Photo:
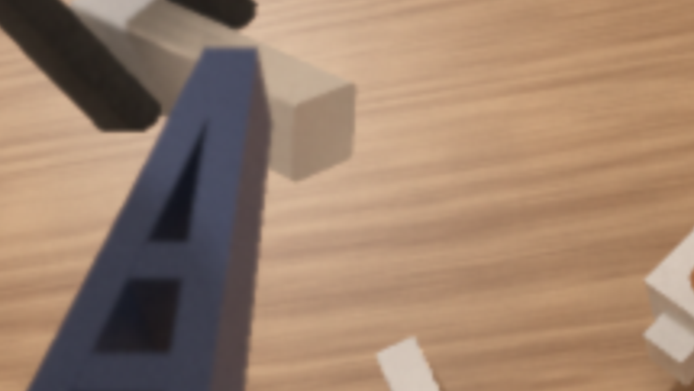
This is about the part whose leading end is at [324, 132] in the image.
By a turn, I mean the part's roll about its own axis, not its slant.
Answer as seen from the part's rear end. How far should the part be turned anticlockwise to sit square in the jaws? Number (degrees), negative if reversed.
-31
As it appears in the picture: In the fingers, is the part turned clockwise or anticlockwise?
Clockwise
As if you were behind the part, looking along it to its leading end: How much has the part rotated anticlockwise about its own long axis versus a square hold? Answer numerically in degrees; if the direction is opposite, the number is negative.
31
